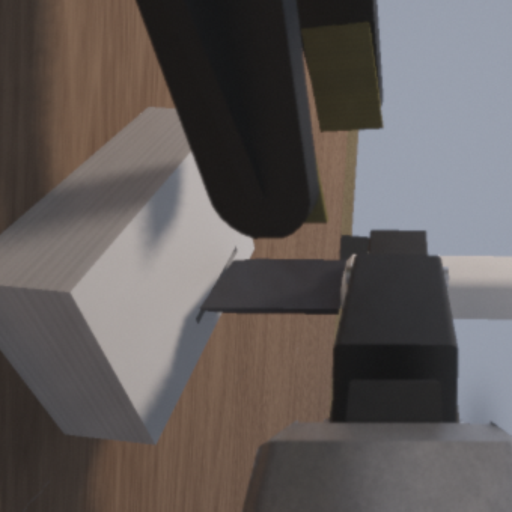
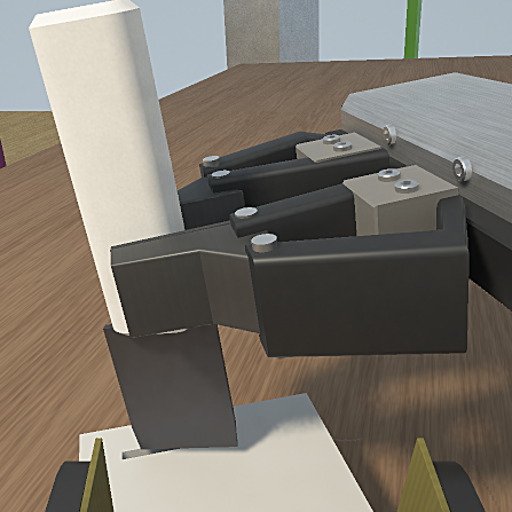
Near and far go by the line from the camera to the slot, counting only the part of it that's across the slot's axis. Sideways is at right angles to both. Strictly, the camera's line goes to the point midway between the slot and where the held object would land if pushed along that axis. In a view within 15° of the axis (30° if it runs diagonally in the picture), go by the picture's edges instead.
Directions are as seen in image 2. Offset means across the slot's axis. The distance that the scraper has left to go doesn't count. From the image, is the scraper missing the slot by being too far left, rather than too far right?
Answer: No
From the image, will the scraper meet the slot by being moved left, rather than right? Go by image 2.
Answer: Yes
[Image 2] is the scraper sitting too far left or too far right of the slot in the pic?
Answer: too far right
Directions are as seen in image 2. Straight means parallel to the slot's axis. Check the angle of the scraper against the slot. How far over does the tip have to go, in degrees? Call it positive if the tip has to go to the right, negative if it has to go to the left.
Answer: -6°
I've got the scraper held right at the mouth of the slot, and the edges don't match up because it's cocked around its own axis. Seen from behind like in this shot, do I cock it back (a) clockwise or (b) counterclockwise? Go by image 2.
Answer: b
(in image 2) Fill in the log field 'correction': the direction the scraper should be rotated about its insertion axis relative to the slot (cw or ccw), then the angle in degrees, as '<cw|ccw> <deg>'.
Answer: ccw 19
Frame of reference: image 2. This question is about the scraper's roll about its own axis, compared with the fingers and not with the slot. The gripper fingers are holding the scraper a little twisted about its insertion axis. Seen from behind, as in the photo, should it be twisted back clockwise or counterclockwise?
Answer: Counterclockwise
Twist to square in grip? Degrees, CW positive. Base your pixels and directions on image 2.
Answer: -18°
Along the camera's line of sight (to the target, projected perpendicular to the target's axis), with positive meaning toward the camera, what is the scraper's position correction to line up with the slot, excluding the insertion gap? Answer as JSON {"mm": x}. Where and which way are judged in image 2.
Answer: {"mm": -4}
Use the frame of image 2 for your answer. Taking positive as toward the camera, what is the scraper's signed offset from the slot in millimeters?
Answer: +4 mm
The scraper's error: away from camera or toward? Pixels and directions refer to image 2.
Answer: Toward the camera.
